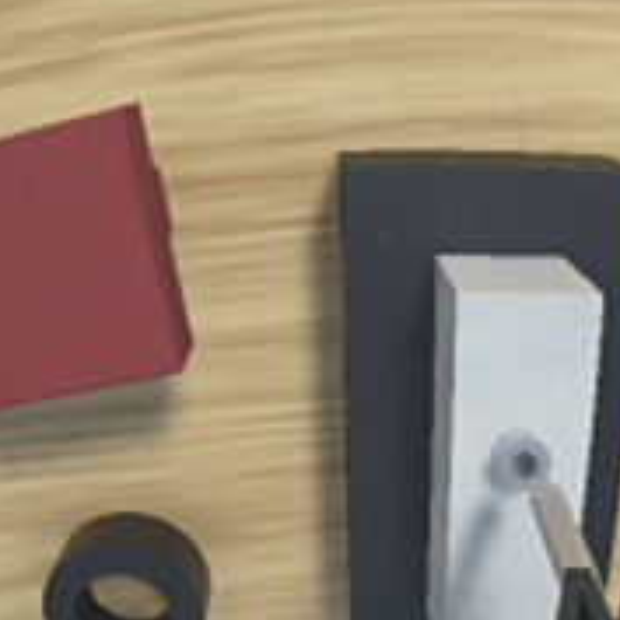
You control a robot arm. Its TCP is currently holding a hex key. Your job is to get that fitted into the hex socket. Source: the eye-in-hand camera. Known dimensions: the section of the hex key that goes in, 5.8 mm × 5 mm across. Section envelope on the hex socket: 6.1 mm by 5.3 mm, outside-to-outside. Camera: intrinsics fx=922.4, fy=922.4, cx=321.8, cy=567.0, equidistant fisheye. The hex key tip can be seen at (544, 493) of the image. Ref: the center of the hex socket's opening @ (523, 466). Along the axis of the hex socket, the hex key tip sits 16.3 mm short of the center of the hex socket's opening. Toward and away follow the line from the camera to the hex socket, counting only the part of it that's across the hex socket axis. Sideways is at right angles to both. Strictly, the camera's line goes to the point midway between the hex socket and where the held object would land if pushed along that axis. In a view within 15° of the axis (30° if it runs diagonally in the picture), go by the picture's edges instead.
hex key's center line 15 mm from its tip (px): (565, 546)
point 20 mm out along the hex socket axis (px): (547, 519)
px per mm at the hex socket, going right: 5.5
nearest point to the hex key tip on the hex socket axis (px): (542, 509)
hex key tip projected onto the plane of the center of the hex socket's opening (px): (525, 452)

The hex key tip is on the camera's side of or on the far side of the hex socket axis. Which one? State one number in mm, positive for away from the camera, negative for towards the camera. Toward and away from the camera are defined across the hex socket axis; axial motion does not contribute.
-2.4

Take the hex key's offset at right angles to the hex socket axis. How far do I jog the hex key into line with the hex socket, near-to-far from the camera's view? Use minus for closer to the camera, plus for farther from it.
+2.4 mm

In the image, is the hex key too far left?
No

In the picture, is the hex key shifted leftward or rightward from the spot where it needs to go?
It's shifted rightward.

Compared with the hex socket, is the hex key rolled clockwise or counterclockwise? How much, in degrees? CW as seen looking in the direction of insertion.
Can't tell exactly from this view: somewhere between 25.0° clockwise and 5.0° counterclockwise. I'd look again from closer, or from another side.
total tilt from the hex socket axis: 4.4°
